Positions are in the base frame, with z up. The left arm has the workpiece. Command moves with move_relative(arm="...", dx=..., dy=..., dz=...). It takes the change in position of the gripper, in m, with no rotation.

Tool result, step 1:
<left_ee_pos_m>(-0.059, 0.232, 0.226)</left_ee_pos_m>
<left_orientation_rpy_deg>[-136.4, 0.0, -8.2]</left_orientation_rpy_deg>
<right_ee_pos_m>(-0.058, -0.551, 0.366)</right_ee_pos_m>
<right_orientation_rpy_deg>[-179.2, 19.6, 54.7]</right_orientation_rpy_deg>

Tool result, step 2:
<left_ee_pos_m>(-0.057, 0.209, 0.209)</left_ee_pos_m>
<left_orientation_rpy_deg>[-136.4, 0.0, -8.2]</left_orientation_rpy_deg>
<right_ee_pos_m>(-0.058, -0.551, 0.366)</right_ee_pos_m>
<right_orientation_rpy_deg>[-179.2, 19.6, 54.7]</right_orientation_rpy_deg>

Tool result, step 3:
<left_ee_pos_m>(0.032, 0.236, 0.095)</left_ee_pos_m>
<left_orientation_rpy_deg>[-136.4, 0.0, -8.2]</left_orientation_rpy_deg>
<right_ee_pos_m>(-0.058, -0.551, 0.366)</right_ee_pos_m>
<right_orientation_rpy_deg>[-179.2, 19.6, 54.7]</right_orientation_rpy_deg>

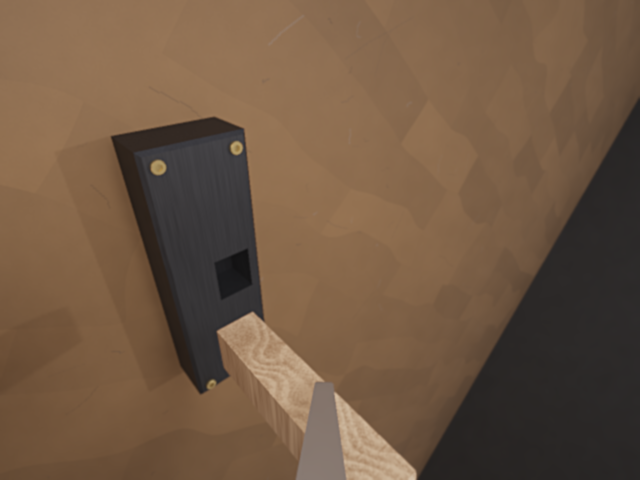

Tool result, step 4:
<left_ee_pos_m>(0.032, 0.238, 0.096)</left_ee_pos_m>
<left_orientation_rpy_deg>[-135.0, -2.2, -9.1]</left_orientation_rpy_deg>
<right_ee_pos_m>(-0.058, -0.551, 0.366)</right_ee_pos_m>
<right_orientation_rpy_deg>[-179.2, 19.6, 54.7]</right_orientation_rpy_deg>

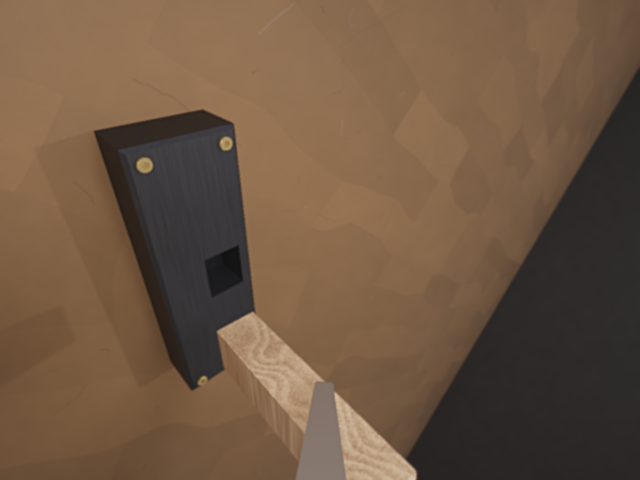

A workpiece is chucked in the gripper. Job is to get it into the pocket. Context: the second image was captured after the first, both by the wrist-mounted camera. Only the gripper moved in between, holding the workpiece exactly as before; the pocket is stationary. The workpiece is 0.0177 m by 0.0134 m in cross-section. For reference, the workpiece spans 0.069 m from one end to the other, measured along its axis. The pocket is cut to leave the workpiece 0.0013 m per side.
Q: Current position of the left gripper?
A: (0.032, 0.238, 0.096)

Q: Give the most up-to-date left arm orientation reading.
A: [-135.0, -2.2, -9.1]
